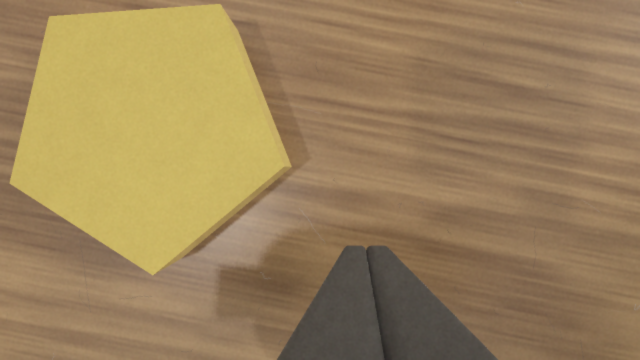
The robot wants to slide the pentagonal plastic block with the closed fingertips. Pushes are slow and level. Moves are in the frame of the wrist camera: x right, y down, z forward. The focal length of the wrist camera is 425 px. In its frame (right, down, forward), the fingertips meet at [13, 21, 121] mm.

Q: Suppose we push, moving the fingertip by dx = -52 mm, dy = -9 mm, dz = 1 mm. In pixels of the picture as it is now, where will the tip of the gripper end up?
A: [185, 220]

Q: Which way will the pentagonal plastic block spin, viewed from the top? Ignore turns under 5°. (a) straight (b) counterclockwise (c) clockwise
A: c

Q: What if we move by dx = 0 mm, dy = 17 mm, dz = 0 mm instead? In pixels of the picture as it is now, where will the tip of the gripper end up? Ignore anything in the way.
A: [365, 310]
